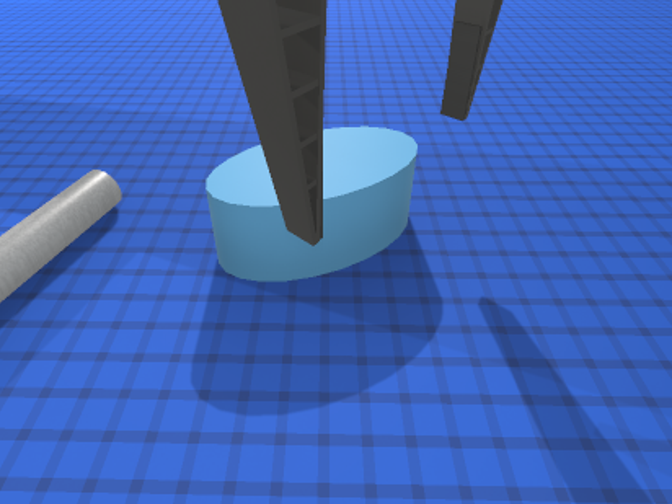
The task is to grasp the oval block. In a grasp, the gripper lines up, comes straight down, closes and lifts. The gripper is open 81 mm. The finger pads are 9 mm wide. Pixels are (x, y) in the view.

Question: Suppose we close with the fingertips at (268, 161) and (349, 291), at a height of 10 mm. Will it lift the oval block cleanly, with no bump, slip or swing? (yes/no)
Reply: yes
